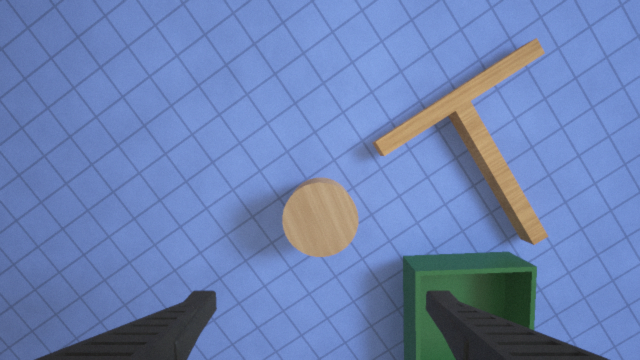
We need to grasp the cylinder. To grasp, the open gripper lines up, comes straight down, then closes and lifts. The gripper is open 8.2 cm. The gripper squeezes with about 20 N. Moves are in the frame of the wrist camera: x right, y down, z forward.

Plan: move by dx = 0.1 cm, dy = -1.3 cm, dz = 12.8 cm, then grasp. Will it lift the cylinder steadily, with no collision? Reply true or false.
true

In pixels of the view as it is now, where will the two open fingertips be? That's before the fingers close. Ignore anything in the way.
(276, 218) and (367, 218)

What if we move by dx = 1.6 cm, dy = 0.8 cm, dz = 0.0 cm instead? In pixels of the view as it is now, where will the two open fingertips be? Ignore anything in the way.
(257, 321) and (466, 321)

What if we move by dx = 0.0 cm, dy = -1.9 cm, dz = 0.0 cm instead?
(216, 252) and (425, 252)

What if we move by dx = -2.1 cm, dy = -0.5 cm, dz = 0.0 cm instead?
(162, 288) and (371, 287)

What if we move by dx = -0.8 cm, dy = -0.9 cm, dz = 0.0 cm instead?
(197, 278) and (406, 278)
